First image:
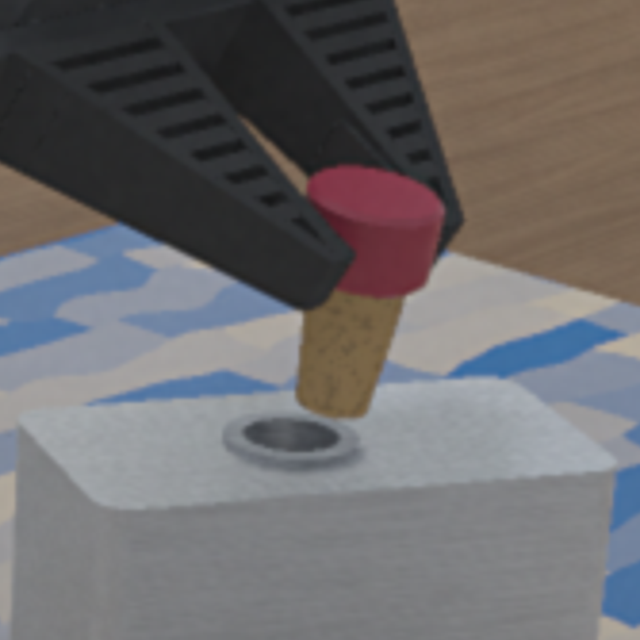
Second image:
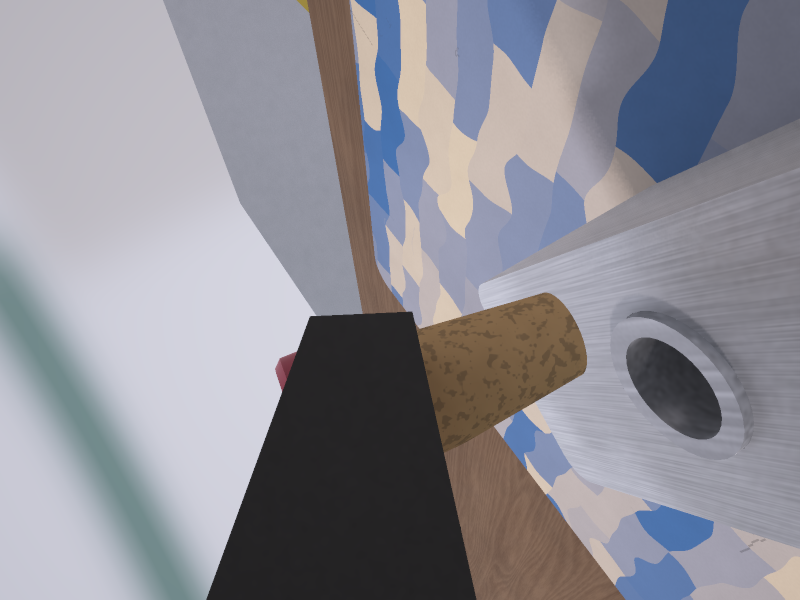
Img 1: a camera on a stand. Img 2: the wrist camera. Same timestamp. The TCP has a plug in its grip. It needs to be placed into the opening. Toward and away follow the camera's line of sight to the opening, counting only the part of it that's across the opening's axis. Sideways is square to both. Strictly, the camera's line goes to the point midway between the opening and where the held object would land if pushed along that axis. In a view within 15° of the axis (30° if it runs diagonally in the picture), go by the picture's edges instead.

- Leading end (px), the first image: [331, 402]
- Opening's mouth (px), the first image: [291, 434]
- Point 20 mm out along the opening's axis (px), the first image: [299, 321]
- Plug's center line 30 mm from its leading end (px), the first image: [367, 235]
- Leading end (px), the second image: [560, 334]
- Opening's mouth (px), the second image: [670, 388]
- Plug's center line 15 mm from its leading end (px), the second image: [462, 376]
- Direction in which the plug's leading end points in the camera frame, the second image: [0.91, -0.36, 0.19]
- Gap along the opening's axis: 10.8 mm
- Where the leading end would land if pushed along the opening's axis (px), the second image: [619, 297]
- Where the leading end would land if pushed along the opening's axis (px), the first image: [327, 464]
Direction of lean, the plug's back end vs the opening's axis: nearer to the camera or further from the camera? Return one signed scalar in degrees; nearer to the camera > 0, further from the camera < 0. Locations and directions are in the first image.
5
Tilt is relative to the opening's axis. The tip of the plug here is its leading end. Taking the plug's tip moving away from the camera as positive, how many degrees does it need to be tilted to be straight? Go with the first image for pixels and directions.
-5°
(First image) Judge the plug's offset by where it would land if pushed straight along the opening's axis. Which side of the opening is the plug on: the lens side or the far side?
the lens side
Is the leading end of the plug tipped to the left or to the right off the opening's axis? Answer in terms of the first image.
Left
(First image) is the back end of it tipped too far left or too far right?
right
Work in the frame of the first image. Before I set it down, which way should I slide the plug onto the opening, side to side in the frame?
Left
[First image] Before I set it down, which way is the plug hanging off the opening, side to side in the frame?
Right
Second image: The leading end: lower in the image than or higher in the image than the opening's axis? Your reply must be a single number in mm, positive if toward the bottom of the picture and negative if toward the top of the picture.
-14.3
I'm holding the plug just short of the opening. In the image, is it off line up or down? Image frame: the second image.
up
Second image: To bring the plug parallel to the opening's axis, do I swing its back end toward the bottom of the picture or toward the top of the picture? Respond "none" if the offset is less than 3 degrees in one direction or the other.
Down
